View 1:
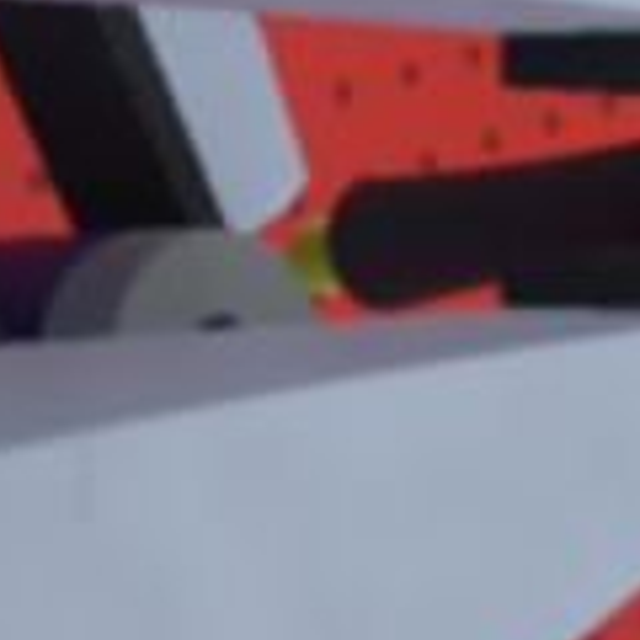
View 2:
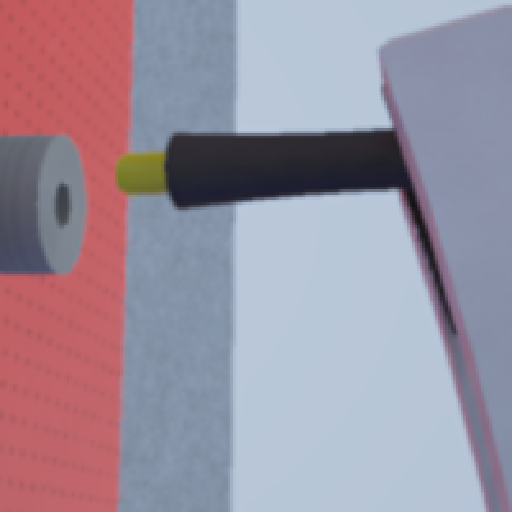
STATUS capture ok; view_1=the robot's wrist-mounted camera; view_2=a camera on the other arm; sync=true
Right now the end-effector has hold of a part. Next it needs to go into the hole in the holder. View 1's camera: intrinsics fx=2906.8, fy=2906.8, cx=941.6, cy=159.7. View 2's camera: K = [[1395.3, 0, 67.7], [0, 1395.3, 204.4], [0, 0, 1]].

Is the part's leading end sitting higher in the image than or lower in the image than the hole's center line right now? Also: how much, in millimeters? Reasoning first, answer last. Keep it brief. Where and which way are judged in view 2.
Tip at (121, 174), hole at (63, 204)
Gap along the axis ≈ 7.5 mm
Pushed straight in, it lands at (47, 175)
Its miss has a component of 29.8 px toward the top of the picture
Scale that way ≈ 10.23 px/mm
Offset = 29.8 / 10.23 = 2.9 mm
=> higher, 2.9 mm
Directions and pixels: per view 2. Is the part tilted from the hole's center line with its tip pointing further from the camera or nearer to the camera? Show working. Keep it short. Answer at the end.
Tip at (121, 174)
20 mm back along its center line: (329, 162)
If it were straight, that would be at (334, 172)
The difference has a component of 3.3 px nearer to the camera
At about 1.86 px/mm, that's 3.3 / 1.86 = 1.8 mm
Its tail end leans asin(1.8 / 20) = 5° that way, so its tip points further from the camera
=> further
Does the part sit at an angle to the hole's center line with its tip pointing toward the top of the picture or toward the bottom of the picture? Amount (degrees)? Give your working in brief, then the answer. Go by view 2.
Tip at (121, 174)
20 mm back along its center line: (329, 162)
If it were straight, that would be at (334, 172)
The difference has a component of 9.9 px toward the top of the picture
At about 11.24 px/mm, that's 9.9 / 11.24 = 0.9 mm
Its tail end leans asin(0.9 / 20) = 3° that way, so its tip points toward the bottom of the picture
=> down, 3 degrees
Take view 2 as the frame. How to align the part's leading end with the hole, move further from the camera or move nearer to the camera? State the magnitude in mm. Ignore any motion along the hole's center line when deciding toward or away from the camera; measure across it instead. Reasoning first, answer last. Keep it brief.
View 2: tip at (121, 174), hole at (63, 204)
View 1: tip at (311, 257), hole at (221, 354)
Let g be the gap along the axis, d the offset away from view 2's camera, and s the offset downward in view 2
s ≈ -2.9 mm
In view 2 it looks 5.5 mm out along the axis: 0.94 g + 0.35 d = 5.5
In view 1 it looks -5.3 mm across the axis (down is positive): 0.85 d + 0.53 s = -5.3
Solving: g = 7.5 mm, d = -4.4 mm
=> further, 4.4 mm
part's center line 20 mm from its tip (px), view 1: (565, 211)
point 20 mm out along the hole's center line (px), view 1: (463, 356)
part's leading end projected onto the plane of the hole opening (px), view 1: (226, 260)
